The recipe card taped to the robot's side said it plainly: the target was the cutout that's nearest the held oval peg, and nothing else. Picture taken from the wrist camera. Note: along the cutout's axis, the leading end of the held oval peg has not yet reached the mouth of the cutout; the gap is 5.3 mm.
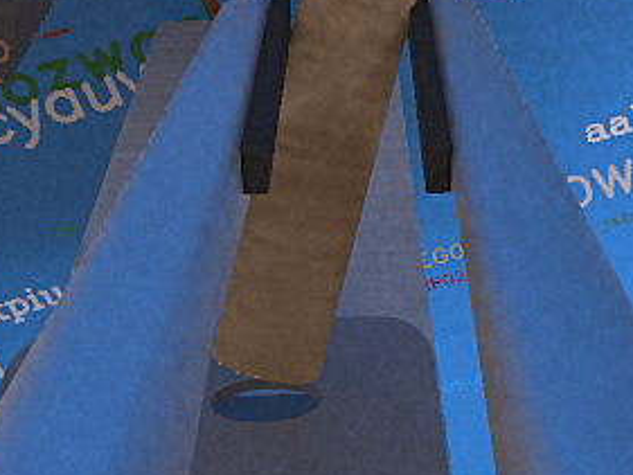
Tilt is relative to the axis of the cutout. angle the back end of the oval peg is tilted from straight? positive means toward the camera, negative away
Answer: -14°
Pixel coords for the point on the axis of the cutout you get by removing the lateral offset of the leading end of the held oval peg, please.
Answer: [264, 366]
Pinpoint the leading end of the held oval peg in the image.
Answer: [265, 366]
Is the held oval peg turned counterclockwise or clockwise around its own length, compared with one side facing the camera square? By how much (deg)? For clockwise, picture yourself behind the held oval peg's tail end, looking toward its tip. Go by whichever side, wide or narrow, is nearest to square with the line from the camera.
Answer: Counterclockwise, 5°
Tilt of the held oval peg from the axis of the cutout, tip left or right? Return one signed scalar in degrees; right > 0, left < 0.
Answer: -17
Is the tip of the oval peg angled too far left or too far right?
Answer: Too far left
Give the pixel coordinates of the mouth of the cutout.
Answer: [266, 399]
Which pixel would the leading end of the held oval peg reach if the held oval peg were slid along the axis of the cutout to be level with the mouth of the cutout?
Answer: [267, 398]
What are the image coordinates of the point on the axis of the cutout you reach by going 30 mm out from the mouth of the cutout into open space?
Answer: [253, 198]
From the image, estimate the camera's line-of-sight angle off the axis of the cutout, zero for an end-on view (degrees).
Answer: 41°
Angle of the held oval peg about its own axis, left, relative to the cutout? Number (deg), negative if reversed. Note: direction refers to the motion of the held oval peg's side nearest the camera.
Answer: +2
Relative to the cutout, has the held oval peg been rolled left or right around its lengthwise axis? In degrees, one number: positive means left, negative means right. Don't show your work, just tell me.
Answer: +2
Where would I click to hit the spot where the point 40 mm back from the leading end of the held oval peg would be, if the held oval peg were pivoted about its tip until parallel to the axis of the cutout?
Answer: [246, 80]
